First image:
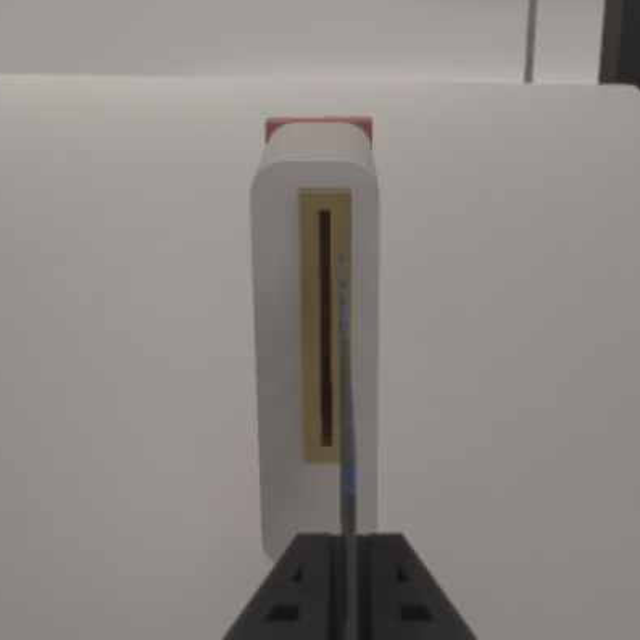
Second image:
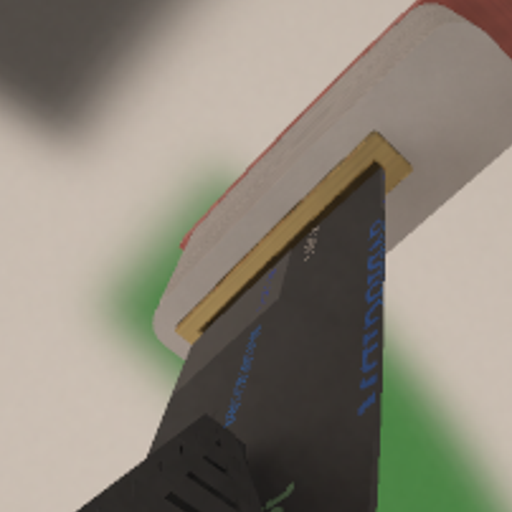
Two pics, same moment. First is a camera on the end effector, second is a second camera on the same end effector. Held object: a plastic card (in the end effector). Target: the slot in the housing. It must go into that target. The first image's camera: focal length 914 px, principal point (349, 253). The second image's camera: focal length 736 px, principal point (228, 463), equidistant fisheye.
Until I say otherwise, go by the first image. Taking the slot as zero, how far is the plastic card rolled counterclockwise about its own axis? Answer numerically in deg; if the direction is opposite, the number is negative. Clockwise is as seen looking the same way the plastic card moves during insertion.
0
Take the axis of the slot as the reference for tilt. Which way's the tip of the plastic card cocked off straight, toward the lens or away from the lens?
Away
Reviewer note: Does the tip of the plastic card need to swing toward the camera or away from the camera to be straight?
The tip needs to swing 3° toward the camera.
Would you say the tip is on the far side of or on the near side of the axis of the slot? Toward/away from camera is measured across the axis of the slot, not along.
far side
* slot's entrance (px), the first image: (325, 334)
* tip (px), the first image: (341, 382)
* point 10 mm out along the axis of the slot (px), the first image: (325, 353)
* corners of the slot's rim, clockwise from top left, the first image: (318, 210), (330, 210), (332, 447), (321, 447)
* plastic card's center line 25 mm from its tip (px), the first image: (343, 438)
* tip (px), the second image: (280, 262)
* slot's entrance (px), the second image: (285, 254)
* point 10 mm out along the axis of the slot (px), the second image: (281, 274)
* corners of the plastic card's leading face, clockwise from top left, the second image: (196, 339), (375, 172), (379, 175), (199, 342)
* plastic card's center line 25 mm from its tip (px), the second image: (260, 332)
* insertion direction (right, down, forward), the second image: [0.14, -0.64, 0.75]
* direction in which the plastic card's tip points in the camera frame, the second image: [0.18, -0.67, 0.72]
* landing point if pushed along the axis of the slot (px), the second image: (286, 231)
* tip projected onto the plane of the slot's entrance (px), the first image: (341, 351)
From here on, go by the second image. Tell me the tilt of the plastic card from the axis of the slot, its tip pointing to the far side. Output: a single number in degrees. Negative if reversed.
-2
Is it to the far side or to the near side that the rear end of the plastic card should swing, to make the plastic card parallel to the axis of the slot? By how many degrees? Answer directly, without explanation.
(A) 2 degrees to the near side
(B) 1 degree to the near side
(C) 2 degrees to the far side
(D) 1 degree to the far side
A
